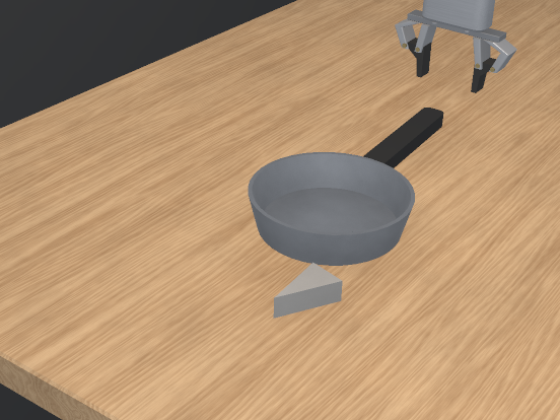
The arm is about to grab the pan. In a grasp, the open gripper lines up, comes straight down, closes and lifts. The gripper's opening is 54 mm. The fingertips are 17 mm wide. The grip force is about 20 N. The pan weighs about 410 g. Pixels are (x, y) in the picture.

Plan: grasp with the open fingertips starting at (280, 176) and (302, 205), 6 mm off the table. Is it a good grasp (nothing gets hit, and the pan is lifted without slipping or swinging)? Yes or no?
No
